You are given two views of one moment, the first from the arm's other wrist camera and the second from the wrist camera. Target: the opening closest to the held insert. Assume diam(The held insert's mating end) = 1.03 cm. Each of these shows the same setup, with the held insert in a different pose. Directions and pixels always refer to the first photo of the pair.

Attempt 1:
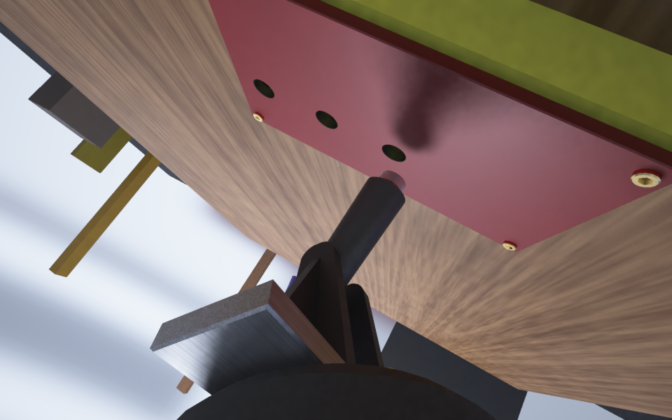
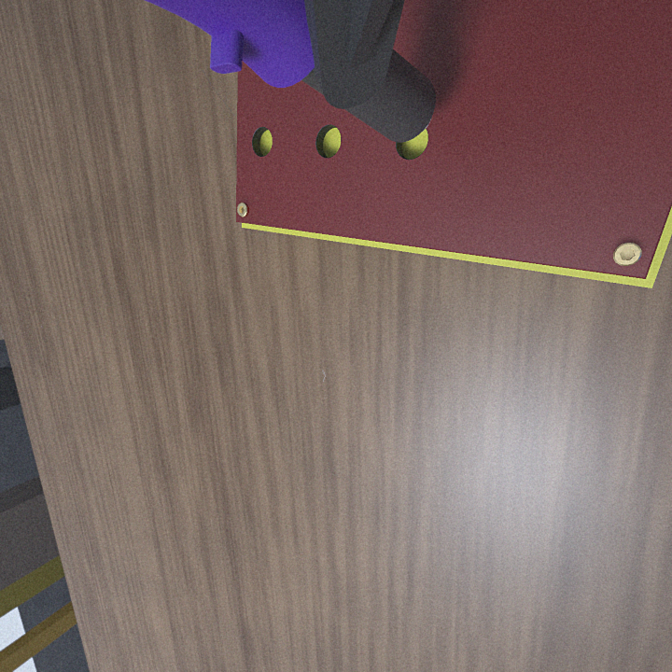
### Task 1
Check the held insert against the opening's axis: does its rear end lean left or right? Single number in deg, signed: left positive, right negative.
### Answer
4
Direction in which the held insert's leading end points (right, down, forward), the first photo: [0.55, -0.76, 0.34]

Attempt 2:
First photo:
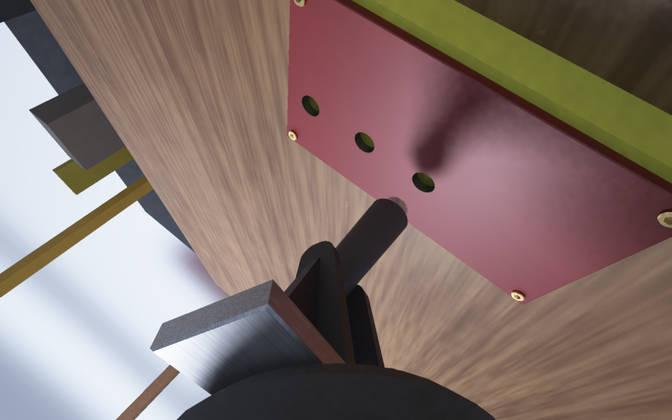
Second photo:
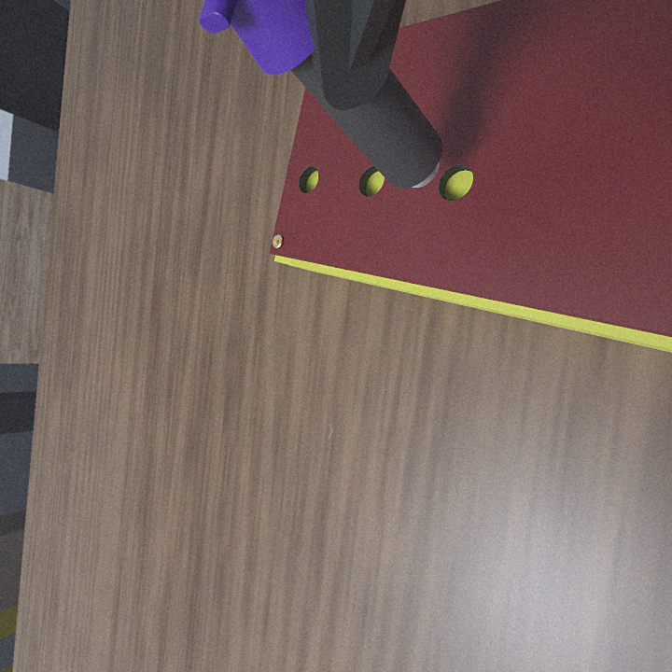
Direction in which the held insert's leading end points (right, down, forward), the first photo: [0.58, -0.57, 0.57]

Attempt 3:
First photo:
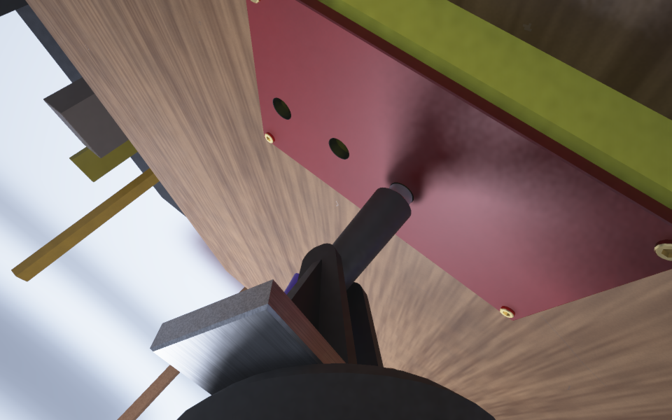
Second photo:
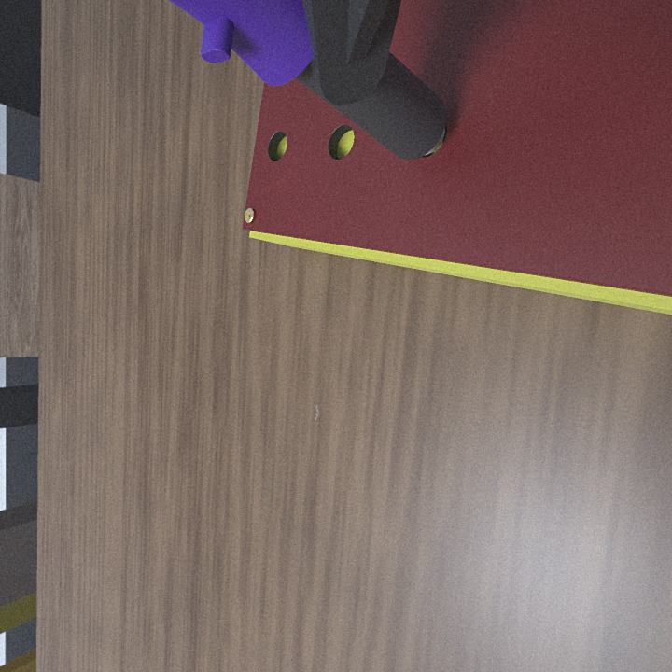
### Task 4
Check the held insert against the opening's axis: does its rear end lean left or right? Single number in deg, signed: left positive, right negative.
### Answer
0
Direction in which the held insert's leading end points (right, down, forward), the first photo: [0.62, -0.67, 0.41]
